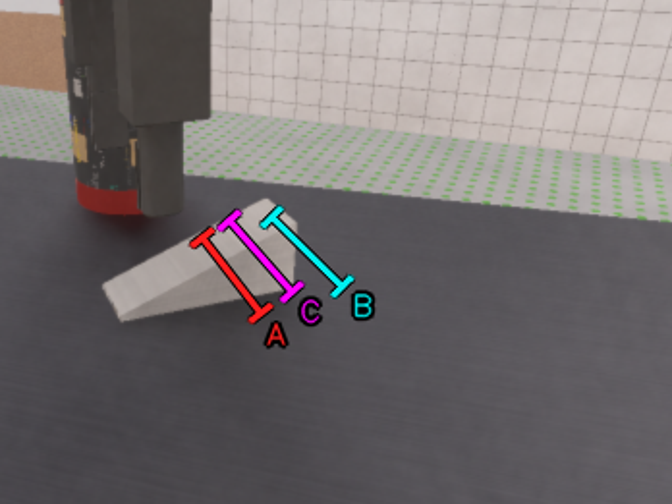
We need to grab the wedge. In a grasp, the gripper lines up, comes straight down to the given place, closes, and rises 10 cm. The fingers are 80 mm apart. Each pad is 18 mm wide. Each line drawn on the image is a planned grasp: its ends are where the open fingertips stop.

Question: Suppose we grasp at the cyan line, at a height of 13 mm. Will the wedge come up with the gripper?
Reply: No.
